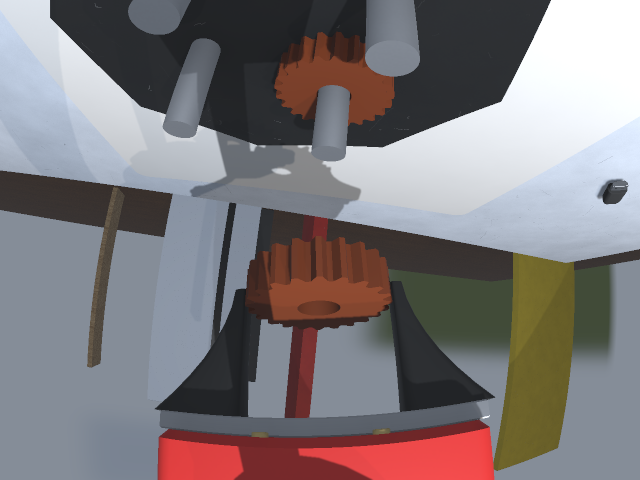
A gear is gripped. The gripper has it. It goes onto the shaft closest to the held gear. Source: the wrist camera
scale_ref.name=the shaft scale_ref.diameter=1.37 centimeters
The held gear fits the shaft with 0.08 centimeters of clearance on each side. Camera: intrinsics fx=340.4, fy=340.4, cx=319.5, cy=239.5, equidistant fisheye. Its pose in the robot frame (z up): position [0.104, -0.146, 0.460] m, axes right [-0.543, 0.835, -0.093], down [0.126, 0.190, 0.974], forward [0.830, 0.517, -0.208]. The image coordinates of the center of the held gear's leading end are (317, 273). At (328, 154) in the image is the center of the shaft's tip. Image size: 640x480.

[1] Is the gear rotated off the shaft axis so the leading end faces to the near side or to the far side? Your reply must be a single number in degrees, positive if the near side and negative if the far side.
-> -20
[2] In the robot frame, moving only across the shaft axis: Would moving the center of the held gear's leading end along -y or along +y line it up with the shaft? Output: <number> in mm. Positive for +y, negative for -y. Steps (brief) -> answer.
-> Move right ≈ -0.3 mm, along [-0.53, 0.85, 0.00]
Move to the far side ≈ -3.9 mm, along [0.85, 0.53, 0.00]
y: -0.3 × 0.85 + -3.9 × 0.53 = -2.3 mm
So: -2.3
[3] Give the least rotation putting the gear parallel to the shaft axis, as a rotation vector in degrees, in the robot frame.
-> [-5, 20, 0]
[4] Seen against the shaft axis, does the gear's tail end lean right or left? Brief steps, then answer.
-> Leading end at (317, 273)
10 mm back along its center line: (318, 298)
If it were straight, that would be at (315, 300)
The difference has a component of 3.0 px right
At about 2.76 px/mm, that's 3.0 / 2.76 = 1.1 mm
Its tail end leans asin(1.1 / 10) = 6° that way, so its leading end points left
So: Right
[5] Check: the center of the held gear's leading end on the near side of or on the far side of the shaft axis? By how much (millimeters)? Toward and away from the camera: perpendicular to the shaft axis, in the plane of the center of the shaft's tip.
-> Far side, 3.9 mm
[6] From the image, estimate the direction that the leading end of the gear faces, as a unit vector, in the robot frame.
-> [0.35, 0.09, -0.93]
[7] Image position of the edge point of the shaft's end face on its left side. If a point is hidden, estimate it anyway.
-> (311, 152)
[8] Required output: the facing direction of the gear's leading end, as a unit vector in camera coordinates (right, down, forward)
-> [-0.03, -0.85, 0.53]
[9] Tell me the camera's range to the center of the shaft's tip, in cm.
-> 13.6 cm
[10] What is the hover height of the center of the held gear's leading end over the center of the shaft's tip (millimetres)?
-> 46.9 mm
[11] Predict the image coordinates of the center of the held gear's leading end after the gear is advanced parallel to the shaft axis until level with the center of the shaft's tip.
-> (328, 158)
